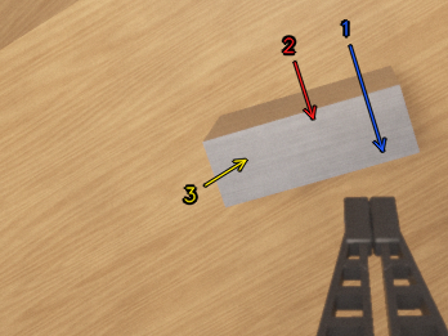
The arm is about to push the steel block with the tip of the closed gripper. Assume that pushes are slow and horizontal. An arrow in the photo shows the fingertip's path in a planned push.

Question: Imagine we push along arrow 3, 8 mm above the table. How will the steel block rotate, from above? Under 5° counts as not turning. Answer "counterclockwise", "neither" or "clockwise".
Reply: neither
